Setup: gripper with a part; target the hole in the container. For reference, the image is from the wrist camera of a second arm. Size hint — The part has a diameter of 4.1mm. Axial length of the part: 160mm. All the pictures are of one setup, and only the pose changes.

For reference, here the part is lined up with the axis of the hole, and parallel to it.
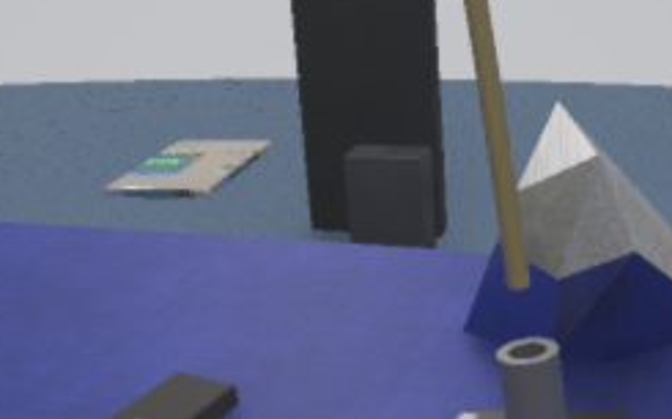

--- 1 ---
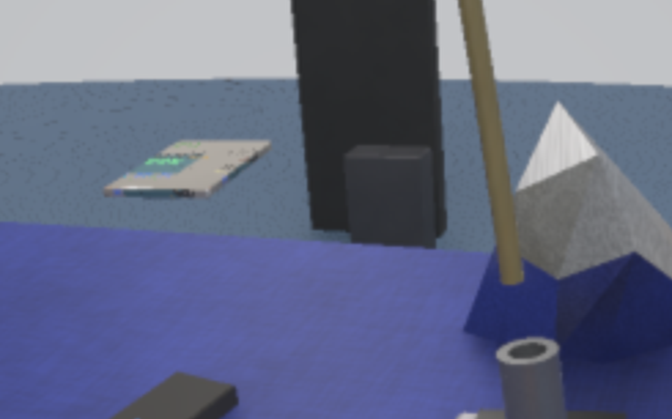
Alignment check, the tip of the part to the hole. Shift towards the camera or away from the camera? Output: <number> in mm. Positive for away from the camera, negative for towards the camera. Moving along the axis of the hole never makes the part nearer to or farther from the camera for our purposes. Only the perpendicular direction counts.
0.9
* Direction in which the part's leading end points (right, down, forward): [0.18, 0.94, 0.30]

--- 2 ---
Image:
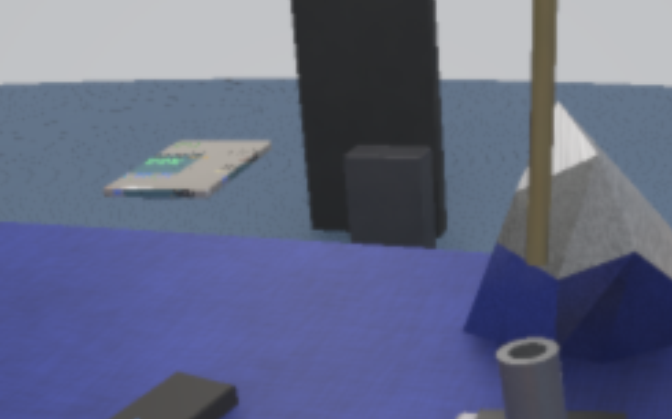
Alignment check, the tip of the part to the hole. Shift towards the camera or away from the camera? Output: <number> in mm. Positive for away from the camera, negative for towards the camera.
0.2
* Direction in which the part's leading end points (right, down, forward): [0.03, 0.90, 0.44]

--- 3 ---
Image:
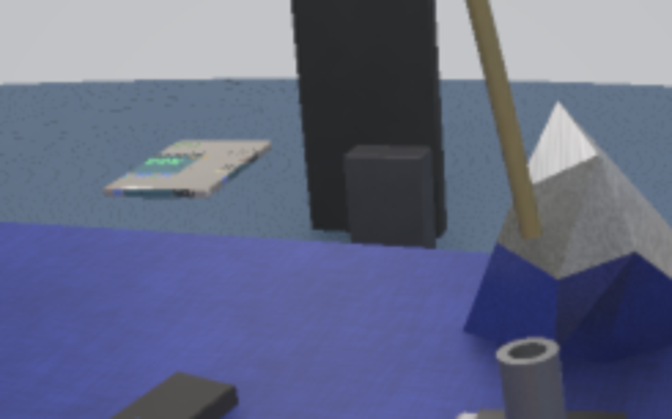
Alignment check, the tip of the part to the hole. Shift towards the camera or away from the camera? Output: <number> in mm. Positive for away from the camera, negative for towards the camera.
-6.2
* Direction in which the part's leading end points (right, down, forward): [0.26, 0.91, 0.31]

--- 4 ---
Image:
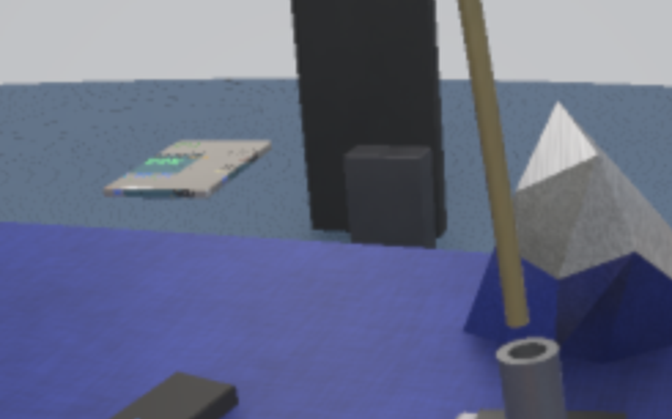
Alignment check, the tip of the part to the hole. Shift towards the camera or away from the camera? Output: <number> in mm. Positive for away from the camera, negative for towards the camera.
-0.8
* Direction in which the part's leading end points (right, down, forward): [0.18, 0.94, 0.30]

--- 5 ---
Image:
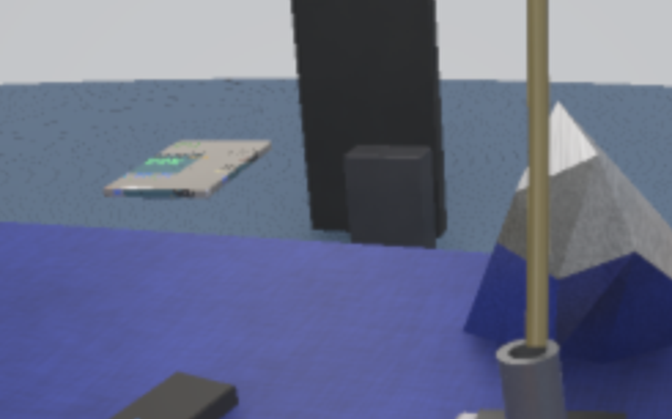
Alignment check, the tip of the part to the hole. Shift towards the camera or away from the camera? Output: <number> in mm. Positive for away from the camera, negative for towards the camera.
0.2
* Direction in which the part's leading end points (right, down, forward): [-0.02, 1.00, -0.01]

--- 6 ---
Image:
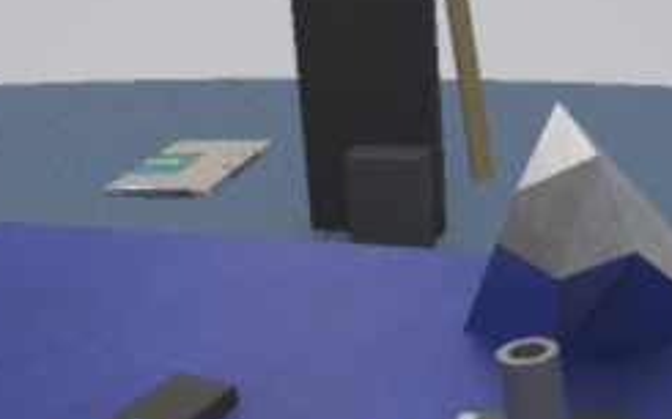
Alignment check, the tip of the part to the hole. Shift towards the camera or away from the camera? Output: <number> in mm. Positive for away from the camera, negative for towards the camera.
-5.8
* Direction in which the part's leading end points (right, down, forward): [0.17, 0.93, 0.32]
